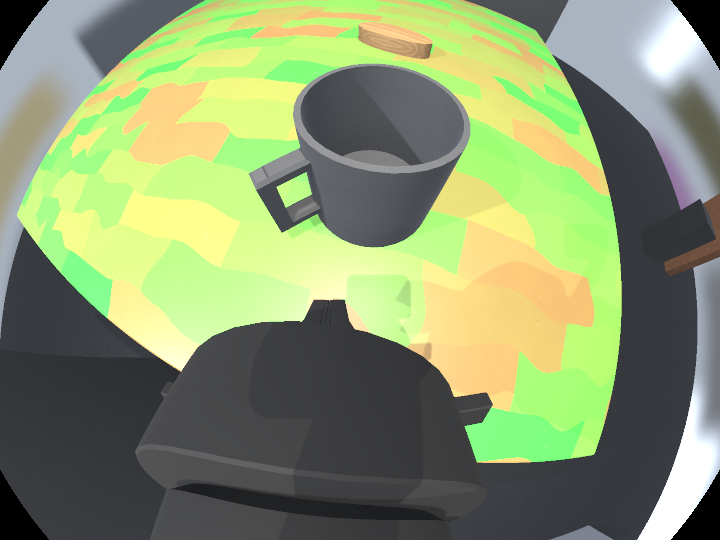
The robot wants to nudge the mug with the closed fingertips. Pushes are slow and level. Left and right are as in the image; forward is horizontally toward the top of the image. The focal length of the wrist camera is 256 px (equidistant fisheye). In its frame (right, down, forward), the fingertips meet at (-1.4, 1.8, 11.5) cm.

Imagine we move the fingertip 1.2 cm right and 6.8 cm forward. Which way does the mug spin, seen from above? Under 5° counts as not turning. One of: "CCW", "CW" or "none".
none

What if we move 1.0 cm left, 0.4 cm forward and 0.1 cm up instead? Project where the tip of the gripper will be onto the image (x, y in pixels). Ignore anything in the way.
(308, 302)

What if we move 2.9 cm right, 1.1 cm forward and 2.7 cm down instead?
(384, 296)

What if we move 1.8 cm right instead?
(368, 310)

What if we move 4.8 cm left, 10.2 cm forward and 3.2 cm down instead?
(274, 171)

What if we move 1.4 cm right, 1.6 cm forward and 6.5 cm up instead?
(368, 206)

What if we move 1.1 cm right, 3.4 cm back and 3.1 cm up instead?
(355, 403)
